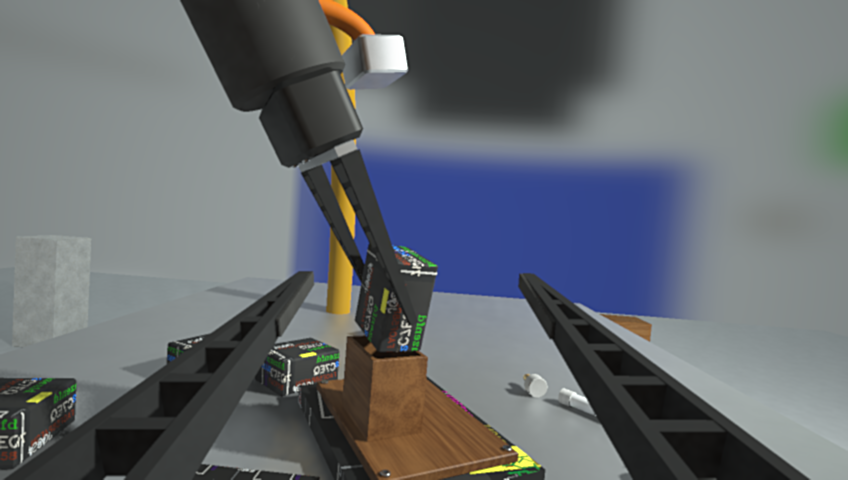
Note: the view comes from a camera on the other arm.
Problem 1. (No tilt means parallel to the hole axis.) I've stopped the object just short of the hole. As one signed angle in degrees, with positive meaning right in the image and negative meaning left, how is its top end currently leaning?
6°
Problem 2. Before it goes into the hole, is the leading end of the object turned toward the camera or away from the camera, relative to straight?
away
